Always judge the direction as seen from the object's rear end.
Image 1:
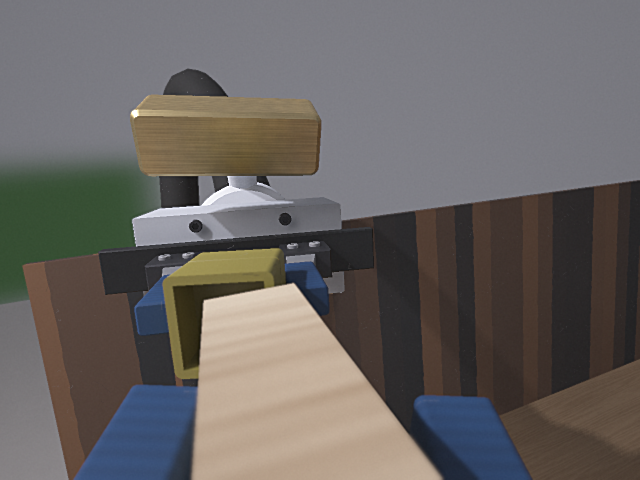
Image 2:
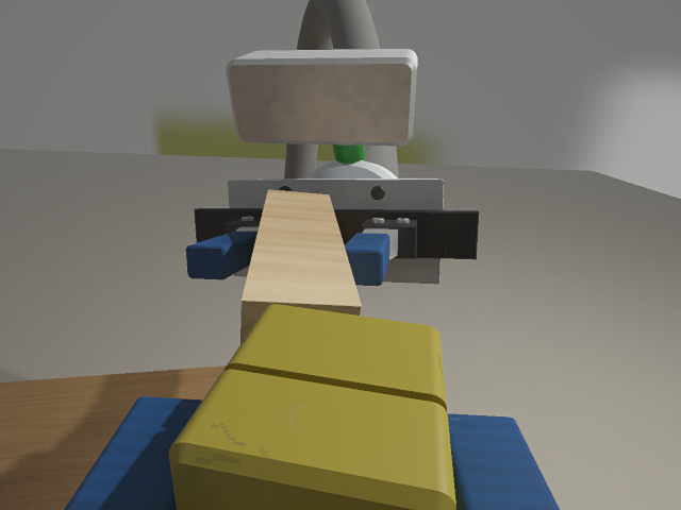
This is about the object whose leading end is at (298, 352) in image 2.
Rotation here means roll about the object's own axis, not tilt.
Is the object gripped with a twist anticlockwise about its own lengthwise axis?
yes
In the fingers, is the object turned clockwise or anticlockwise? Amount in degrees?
9° anticlockwise
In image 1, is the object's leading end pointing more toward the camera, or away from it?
away
